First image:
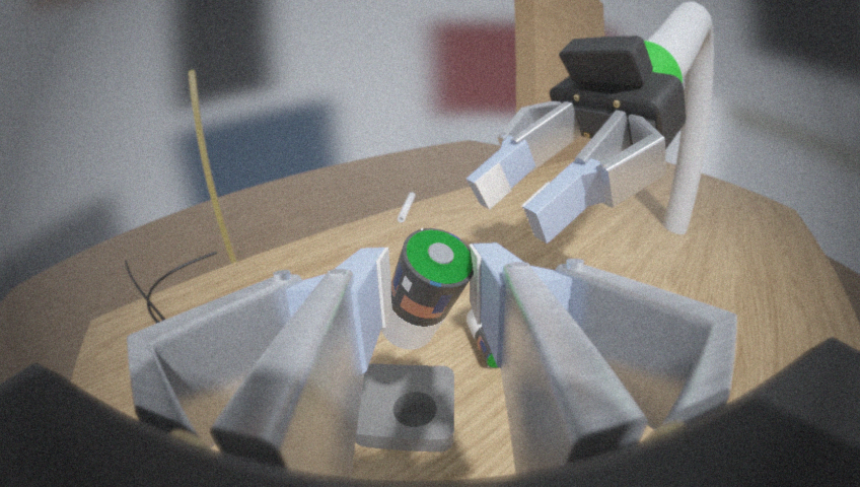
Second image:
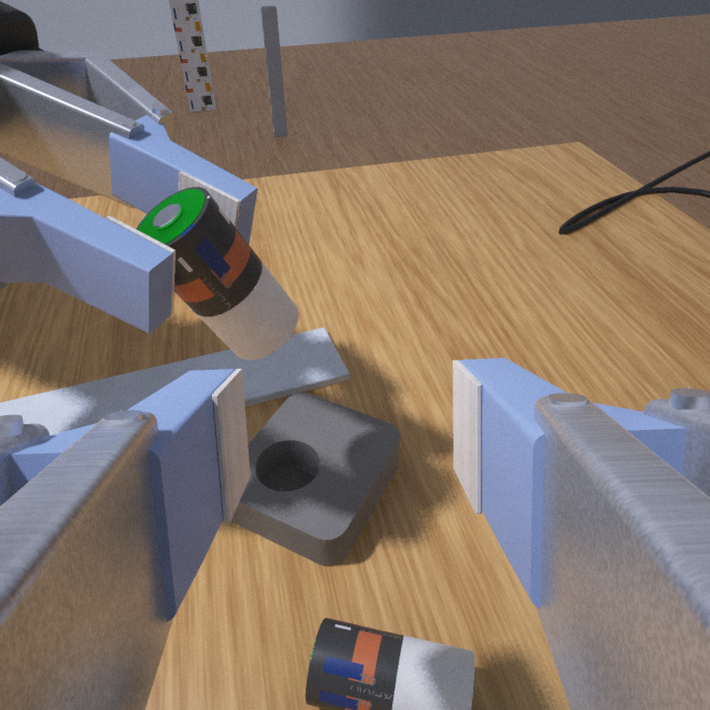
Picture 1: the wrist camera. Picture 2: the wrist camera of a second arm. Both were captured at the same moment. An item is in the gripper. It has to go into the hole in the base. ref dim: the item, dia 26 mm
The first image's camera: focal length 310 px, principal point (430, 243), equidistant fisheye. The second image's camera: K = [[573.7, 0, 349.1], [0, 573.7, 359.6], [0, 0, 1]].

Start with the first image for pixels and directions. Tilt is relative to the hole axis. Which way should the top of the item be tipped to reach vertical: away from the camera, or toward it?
away

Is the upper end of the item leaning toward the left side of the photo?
No

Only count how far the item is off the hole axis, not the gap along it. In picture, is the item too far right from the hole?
Yes

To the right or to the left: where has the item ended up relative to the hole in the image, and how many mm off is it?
To the right, 1.9 mm
